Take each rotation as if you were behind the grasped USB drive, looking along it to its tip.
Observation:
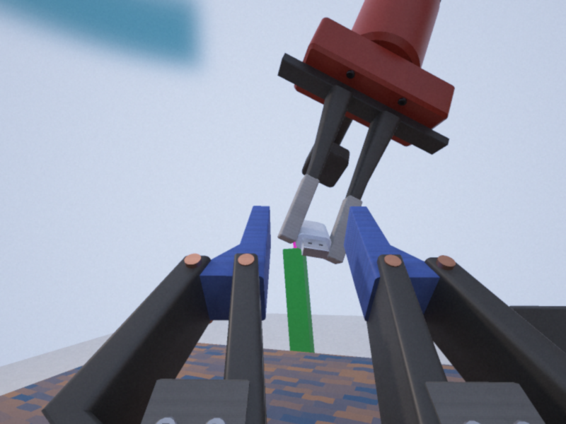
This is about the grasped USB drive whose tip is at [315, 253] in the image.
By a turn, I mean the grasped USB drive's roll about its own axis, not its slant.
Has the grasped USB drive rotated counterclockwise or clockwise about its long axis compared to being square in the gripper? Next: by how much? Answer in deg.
clockwise, 16°
